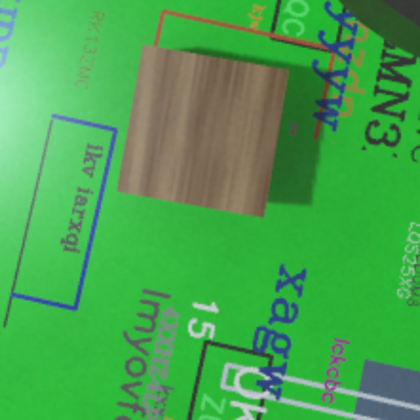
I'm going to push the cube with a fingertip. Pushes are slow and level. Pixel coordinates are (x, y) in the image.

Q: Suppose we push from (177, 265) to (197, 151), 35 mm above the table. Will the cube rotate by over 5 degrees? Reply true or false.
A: false
